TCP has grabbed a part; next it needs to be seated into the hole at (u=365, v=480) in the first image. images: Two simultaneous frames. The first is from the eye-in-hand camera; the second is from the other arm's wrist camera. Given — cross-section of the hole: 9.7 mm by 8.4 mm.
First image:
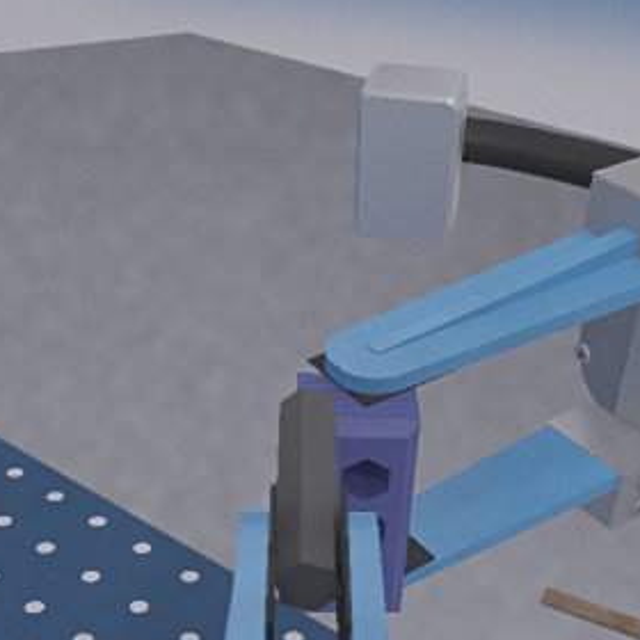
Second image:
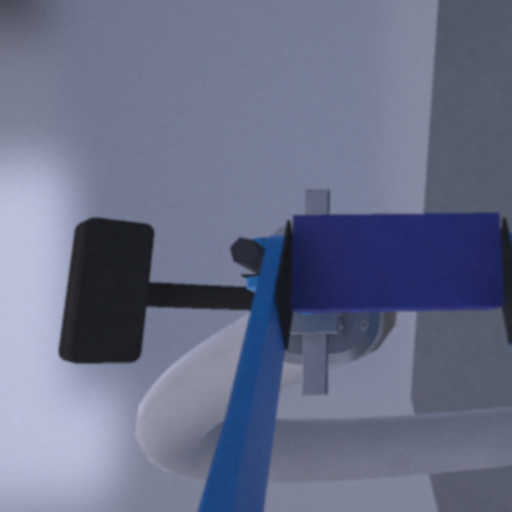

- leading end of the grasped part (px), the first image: (308, 410)
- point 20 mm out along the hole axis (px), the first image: (370, 559)
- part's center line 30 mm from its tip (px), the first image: (308, 558)
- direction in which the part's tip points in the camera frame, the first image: [-0.03, -0.62, 0.79]
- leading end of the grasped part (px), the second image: (243, 250)
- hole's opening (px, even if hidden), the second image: (349, 277)
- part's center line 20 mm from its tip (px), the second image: (258, 260)
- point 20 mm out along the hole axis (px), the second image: (353, 285)
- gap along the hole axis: 23.4 mm
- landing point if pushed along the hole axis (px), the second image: (221, 235)
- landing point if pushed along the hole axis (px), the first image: (308, 323)
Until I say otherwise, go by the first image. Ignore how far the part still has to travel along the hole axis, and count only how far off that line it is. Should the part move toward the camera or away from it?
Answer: away
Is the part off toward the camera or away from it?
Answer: toward
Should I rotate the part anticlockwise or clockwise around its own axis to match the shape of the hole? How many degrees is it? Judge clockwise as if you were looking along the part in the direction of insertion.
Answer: clockwise, 13°
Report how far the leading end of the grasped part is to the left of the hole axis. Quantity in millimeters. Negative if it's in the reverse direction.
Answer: 8.6
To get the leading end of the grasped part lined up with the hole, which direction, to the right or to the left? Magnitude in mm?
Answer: right, 8.6 mm
